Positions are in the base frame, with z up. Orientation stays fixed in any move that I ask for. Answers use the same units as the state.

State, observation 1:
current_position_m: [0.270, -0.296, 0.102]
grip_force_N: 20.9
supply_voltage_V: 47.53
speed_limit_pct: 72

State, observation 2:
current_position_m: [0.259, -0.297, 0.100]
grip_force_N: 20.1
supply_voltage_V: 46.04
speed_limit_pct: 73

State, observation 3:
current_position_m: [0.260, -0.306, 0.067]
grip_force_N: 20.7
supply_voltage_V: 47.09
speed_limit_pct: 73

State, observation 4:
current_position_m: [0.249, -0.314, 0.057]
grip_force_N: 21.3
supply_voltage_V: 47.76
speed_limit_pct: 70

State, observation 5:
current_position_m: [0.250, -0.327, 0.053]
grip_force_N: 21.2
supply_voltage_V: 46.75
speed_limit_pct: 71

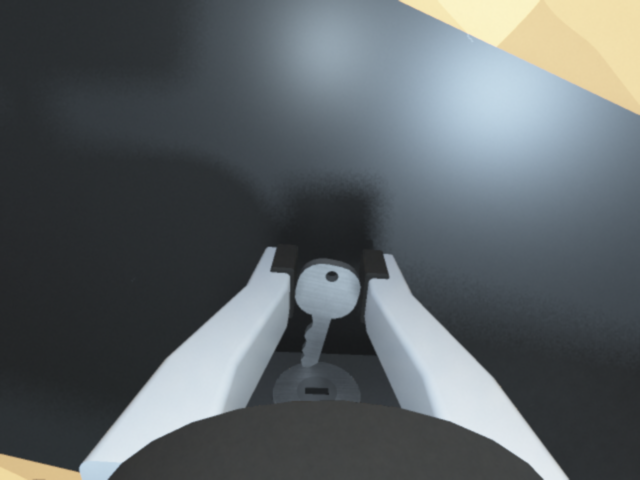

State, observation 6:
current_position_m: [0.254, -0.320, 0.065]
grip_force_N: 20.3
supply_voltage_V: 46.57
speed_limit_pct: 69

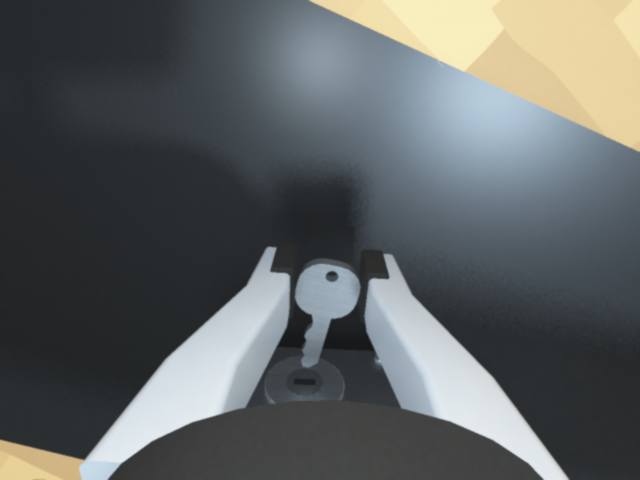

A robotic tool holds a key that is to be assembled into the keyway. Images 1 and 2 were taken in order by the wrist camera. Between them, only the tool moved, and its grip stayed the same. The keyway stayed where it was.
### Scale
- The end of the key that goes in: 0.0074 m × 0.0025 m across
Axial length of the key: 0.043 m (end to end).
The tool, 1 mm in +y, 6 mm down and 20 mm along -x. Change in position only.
[-0.020, 0.001, -0.006]
